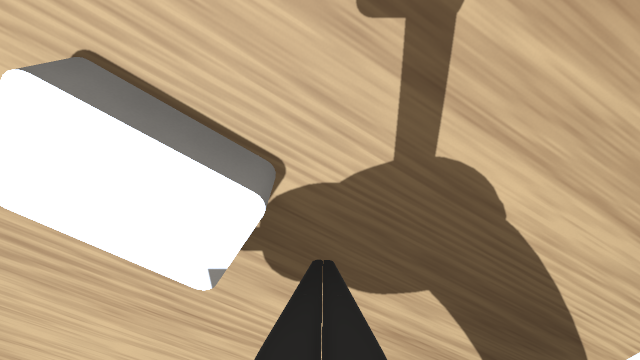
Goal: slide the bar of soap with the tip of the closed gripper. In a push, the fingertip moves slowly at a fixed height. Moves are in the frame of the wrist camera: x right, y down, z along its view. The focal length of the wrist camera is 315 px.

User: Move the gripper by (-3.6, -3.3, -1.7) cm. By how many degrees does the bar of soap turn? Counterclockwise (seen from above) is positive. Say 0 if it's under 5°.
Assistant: 11

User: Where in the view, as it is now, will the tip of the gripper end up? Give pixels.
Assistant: (228, 187)

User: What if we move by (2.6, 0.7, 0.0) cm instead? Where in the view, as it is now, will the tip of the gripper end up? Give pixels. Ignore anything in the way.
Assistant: (382, 279)

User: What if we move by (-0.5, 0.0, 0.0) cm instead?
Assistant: (311, 263)
